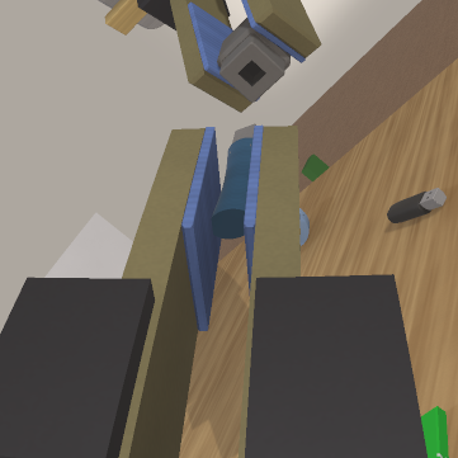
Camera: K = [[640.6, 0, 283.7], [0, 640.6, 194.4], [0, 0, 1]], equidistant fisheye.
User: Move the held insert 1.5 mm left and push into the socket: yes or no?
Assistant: No. Tilt the held insert's rear end 3° right and 3° toward the camera, pivoting on its tip. Turn it 21° counterclockwise, as seen from its rear end. Then make that move, and push it straight in.
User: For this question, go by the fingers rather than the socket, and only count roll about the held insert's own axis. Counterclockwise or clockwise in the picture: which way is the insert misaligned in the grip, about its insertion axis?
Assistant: counterclockwise
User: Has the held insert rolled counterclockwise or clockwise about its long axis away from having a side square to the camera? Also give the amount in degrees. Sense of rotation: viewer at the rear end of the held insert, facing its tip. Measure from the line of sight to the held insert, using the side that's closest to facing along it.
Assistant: counterclockwise, 36°
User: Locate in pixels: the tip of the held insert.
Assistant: (250, 135)
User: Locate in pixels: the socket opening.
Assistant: (252, 73)
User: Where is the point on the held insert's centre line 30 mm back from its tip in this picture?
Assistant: (231, 220)
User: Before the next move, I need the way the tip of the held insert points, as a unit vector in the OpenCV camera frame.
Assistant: [0.06, -0.57, 0.82]
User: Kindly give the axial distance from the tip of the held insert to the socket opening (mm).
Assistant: 35.9 mm
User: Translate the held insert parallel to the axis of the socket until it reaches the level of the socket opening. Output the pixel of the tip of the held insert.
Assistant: (257, 73)
